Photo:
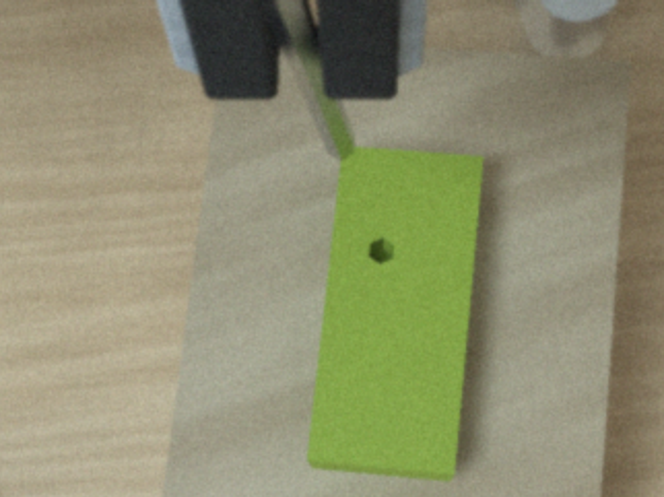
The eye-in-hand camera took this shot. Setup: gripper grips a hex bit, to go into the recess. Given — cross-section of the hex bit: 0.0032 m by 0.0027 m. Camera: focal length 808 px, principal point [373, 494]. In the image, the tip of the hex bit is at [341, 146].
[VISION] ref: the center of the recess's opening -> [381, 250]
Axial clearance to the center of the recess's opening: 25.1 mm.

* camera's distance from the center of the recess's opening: 11.2 cm
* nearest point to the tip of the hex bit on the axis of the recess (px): [375, 145]
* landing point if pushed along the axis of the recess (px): [355, 250]

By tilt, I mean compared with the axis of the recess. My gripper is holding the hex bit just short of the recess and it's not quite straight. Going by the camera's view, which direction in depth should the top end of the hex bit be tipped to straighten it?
Away from the camera

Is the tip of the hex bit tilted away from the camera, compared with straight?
Yes

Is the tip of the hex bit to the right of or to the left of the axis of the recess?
left

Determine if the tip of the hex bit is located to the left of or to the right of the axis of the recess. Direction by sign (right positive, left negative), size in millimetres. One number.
-3.4
